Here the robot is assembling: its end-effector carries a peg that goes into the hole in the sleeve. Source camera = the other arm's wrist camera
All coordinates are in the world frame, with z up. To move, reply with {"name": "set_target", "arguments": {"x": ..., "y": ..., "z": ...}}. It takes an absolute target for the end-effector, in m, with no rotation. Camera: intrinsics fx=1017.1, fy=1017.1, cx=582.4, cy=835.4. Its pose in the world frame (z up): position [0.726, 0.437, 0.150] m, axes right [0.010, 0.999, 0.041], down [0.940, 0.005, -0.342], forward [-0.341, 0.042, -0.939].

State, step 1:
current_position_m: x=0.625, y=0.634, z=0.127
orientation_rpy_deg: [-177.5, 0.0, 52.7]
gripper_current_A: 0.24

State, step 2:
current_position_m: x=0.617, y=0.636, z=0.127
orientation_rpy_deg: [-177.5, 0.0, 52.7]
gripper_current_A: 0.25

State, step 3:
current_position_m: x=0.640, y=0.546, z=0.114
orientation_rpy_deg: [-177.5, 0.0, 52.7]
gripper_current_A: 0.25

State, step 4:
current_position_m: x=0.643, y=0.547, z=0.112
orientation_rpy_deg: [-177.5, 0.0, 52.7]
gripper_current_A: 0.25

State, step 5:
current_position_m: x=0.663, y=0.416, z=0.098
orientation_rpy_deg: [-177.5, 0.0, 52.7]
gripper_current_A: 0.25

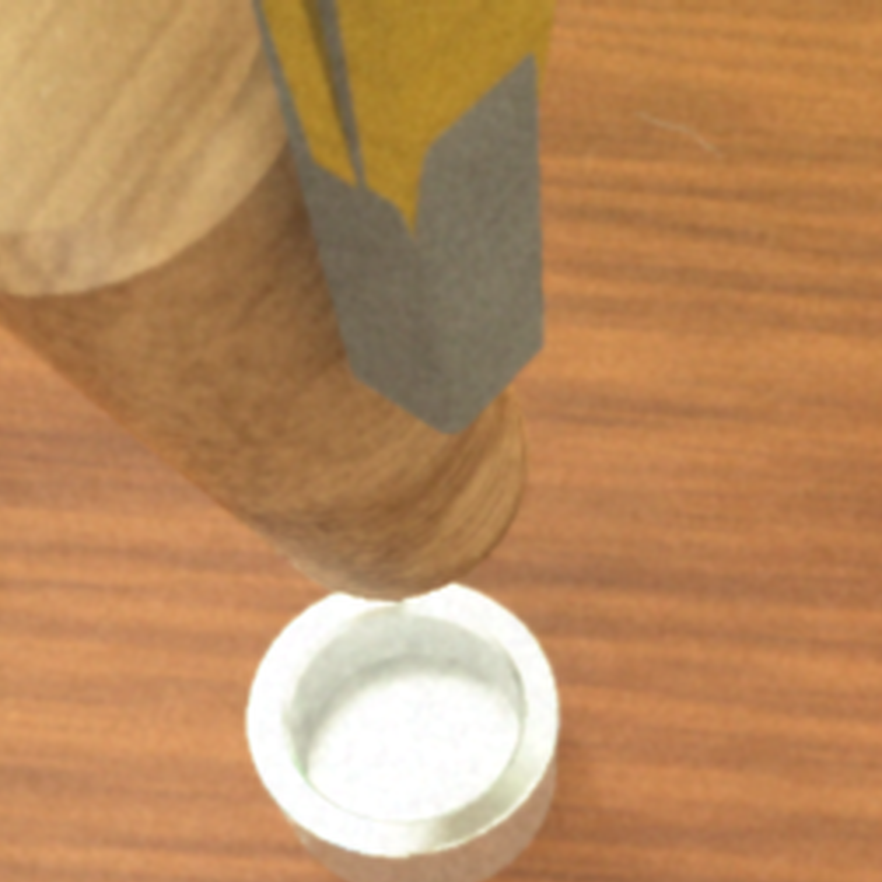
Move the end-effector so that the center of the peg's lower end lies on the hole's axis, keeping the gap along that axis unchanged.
{"name": "set_target", "arguments": {"x": 0.668, "y": 0.412, "z": 0.098}}
